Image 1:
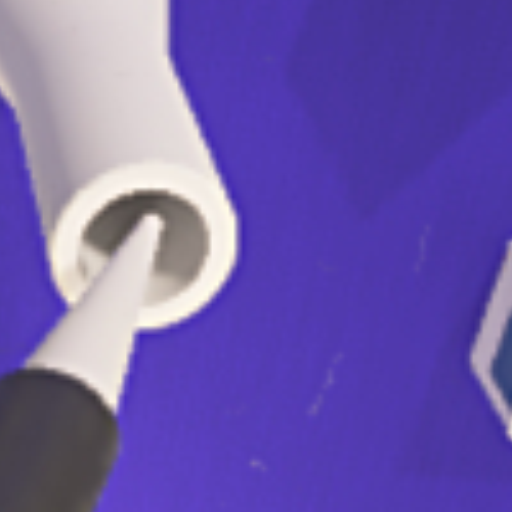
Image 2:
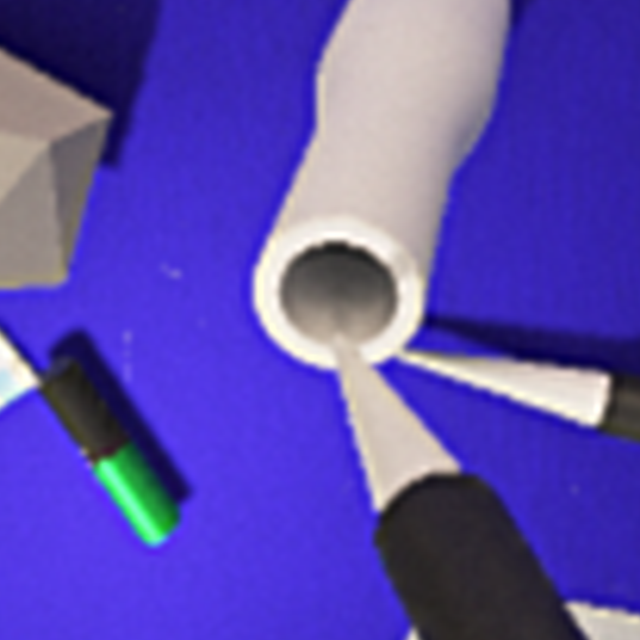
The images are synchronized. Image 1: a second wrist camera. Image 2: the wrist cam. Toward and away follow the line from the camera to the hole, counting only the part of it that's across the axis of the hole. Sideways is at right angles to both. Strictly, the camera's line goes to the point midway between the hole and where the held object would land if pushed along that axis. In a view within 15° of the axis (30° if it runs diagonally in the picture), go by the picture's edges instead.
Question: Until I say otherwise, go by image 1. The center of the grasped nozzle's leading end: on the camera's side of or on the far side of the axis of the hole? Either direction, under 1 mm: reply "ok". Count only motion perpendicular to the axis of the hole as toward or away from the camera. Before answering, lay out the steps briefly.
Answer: Image 1: tip at [151, 224], hole at [143, 249]
Image 2: tip at [339, 342], hole at [338, 295]
Let g be the gap along the axis, d the offset away from image 1's camera, and s the offset to the right in image 1
s ≈ 1.6 mm
In image 1 it looks -2.3 mm out along the axis: 0.48 g + 0.88 d - 0.01 s = -2.3
In image 2 it looks 5.3 mm out along the axis: 0.46 g - 0.66 d + 0.59 s = 5.3
Solving: g = 3.2 mm, d = -4.4 mm
Final answer: camera's side

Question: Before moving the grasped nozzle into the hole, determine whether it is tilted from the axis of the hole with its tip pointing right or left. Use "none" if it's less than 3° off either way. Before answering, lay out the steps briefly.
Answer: Tip at [151, 224]
50 mm back along its center line: [25, 475]
If it were straight, that would be at [240, 491]
The difference has a component of 199.2 px left
At about 11.9 px/mm, that's 199.2 / 11.9 = 16.7 mm
Its back end leans asin(16.7 / 50) = 20° that way, so its tip points right
Final answer: right

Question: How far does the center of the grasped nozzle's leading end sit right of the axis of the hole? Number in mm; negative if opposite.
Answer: 1.6
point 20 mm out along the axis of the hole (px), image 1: [173, 341]
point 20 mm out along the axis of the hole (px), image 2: [313, 377]
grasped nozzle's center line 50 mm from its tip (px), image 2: [461, 568]
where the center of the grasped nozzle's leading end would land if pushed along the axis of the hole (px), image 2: [343, 330]
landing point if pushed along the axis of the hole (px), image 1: [146, 210]

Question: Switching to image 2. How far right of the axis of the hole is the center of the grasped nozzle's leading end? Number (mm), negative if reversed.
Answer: 1.7
